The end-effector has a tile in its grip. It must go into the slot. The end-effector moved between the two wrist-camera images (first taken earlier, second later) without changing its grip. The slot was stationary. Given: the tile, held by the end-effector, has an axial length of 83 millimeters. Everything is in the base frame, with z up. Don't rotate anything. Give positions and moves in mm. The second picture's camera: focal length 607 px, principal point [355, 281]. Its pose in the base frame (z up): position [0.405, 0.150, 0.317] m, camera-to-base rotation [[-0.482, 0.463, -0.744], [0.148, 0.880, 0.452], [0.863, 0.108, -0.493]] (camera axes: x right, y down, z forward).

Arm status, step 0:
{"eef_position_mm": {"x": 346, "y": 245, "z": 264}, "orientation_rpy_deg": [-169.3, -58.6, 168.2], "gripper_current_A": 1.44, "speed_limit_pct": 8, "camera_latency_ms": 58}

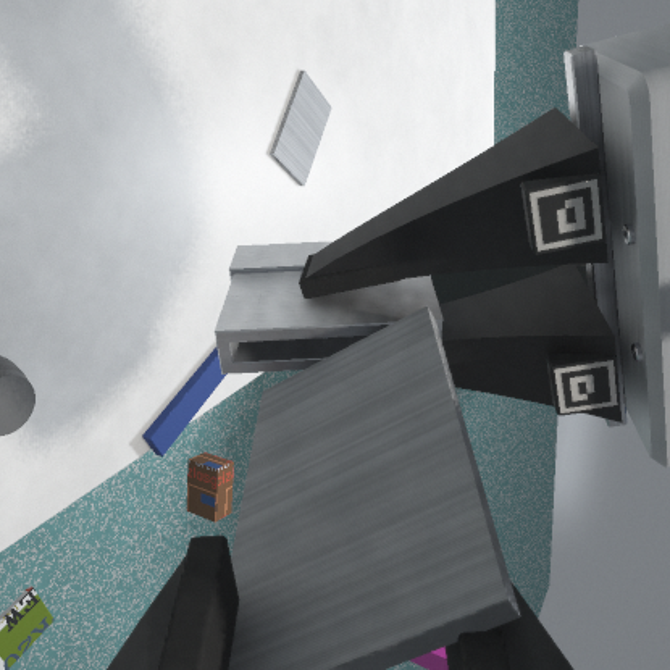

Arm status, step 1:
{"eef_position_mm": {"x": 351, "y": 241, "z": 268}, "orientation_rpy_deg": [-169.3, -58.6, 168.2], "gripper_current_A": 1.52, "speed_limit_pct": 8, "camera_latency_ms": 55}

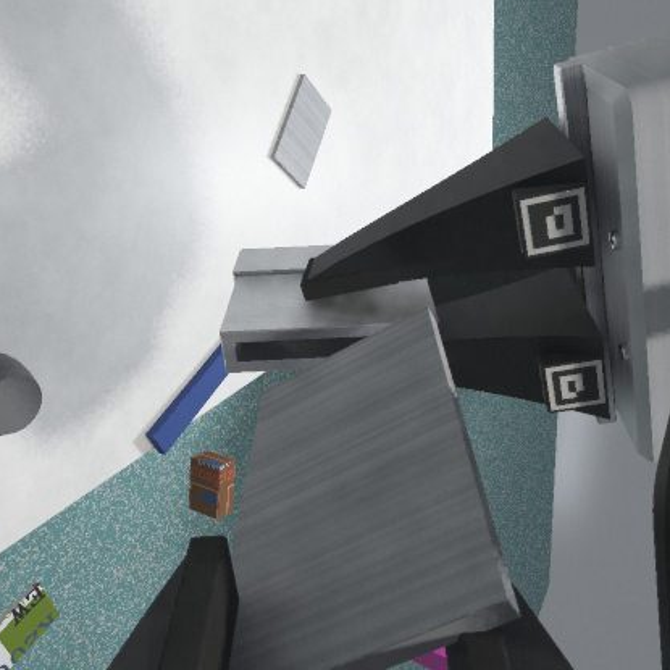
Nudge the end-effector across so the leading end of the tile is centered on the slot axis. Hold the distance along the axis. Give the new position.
{"x": 353, "y": 243, "z": 264}
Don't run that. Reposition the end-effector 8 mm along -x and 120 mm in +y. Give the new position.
{"x": 343, "y": 361, "z": 268}
